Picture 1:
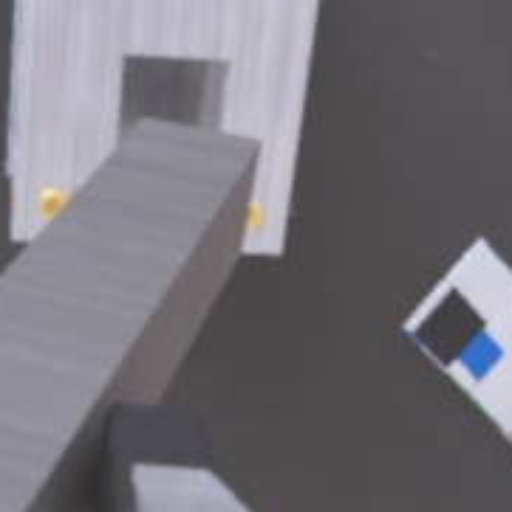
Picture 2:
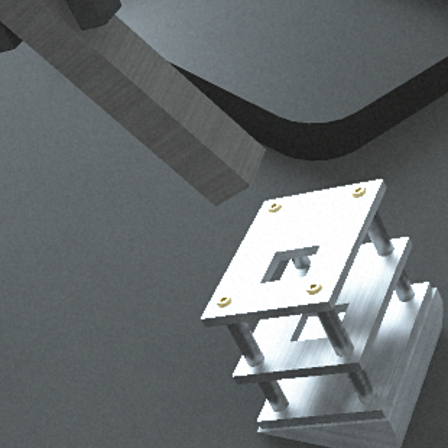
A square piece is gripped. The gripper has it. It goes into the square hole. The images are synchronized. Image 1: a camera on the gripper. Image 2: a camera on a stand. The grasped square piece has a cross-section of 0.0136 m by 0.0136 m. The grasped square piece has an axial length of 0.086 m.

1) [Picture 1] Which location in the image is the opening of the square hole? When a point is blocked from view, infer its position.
[171, 111]

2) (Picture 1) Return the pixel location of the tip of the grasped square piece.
[193, 185]

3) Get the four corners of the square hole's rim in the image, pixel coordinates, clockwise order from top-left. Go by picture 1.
[123, 54], [230, 60], [217, 165], [114, 160]

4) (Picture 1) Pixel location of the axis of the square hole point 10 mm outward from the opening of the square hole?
[179, 127]

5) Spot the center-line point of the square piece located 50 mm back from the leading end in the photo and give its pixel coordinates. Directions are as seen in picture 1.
[46, 392]

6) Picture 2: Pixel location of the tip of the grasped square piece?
[240, 178]

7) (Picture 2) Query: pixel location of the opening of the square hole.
[290, 264]

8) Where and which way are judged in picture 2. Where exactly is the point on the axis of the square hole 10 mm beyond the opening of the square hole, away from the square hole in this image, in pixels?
[275, 234]

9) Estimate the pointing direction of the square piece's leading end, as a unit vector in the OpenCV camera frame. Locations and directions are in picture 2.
[0.72, 0.61, 0.33]

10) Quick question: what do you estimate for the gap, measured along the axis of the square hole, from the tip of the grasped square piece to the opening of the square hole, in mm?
29.8 mm

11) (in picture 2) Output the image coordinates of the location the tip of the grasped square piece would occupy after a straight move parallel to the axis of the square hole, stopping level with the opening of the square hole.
[287, 269]

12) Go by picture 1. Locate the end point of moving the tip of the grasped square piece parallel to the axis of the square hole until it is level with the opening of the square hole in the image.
[168, 128]

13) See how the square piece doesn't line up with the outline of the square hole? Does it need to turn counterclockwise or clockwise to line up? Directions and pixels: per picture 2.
counterclockwise

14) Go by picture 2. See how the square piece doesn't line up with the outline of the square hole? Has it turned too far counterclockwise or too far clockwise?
clockwise

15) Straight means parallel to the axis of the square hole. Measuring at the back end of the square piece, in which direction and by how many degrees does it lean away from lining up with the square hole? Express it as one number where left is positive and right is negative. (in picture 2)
+21°

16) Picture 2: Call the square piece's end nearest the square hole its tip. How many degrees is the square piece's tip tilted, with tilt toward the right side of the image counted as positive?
21°

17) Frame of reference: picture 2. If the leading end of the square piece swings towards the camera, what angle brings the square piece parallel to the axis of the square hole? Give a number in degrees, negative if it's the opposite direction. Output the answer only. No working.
-5

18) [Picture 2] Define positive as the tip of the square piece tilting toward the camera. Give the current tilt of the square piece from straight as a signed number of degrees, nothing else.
5

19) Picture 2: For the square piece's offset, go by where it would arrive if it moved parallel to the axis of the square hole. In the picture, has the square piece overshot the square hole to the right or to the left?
It has overshot to the left.

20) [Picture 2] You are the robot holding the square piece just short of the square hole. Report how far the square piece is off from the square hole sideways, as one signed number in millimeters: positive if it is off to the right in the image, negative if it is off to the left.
-1.4 mm

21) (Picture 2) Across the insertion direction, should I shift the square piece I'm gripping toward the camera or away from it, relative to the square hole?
I should shift it away from the camera.
